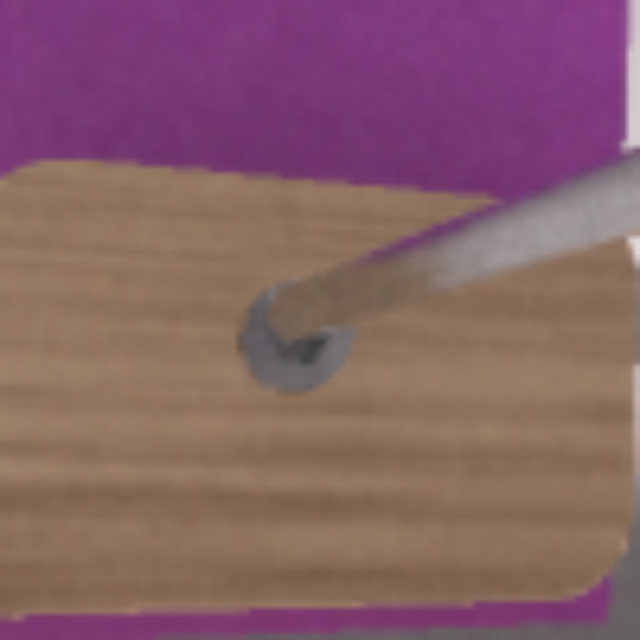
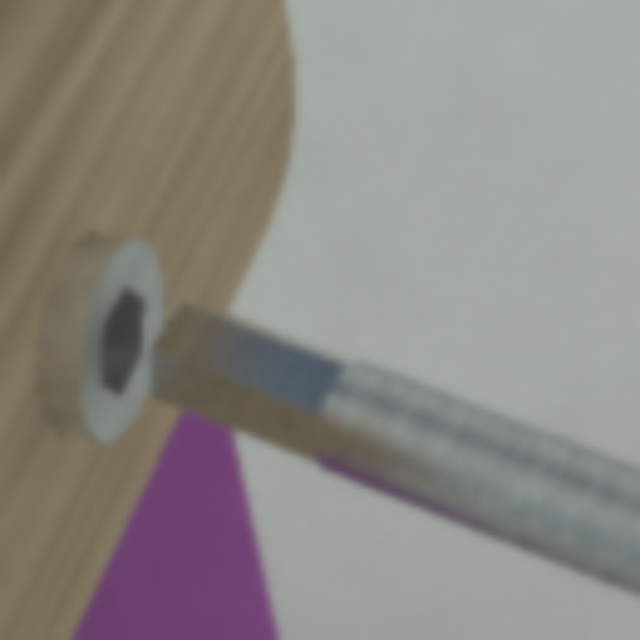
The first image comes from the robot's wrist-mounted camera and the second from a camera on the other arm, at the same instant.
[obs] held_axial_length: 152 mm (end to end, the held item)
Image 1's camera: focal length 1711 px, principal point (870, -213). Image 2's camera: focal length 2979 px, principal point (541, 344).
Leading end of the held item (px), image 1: (293, 314)
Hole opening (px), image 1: (299, 334)
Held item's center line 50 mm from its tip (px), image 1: (602, 201)
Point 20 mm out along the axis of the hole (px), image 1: (361, 303)
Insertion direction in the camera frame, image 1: [-0.52, 0.38, 0.77]
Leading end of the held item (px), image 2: (173, 348)
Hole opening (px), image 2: (122, 341)
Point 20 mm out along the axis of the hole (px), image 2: (503, 407)
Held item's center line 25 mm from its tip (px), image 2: (614, 522)
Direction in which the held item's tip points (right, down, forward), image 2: [-0.88, -0.33, 0.33]
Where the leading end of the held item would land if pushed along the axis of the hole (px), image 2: (136, 341)
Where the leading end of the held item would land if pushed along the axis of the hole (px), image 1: (288, 317)
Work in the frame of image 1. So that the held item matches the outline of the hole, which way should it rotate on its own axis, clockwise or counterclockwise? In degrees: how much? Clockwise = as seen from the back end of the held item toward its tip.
Clockwise, 12.7 degrees
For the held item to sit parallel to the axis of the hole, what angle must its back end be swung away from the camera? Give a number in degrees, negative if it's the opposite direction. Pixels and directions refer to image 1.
-11.3
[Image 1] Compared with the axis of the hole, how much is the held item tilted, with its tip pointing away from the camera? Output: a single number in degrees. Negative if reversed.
-11.3
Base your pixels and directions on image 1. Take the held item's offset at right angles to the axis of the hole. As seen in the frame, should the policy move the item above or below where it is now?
Below
